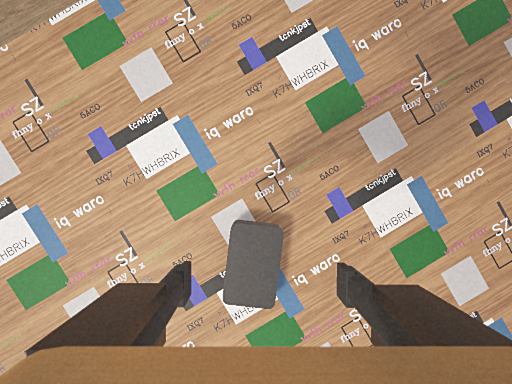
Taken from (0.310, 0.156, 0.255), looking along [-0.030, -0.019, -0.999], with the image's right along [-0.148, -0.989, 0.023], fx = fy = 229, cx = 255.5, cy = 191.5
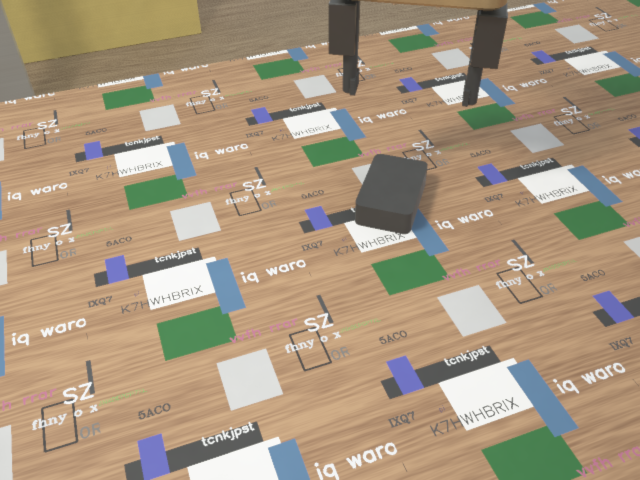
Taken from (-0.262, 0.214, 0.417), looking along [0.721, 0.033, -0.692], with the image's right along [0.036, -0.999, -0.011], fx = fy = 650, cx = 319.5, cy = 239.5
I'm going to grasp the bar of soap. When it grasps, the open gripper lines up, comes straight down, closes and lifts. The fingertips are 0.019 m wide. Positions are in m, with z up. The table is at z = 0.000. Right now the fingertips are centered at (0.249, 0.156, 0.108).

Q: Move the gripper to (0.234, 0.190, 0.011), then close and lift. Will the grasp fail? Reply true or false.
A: true

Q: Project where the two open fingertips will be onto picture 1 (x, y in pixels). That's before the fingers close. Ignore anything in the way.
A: (186, 259) and (273, 260)

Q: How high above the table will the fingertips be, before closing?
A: 0.011 m

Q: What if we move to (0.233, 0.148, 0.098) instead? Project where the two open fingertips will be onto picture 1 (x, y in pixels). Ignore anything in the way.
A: (211, 293) and (346, 293)

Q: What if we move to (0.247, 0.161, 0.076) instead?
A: (196, 265) and (315, 266)

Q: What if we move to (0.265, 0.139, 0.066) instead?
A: (223, 236) and (335, 237)

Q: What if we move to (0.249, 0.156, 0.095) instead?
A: (196, 270) and (329, 271)

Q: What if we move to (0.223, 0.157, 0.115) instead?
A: (194, 324) and (344, 324)

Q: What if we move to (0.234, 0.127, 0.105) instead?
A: (240, 291) and (380, 292)

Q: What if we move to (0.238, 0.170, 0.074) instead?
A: (188, 277) and (305, 278)

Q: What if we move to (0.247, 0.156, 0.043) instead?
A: (210, 251) and (310, 252)
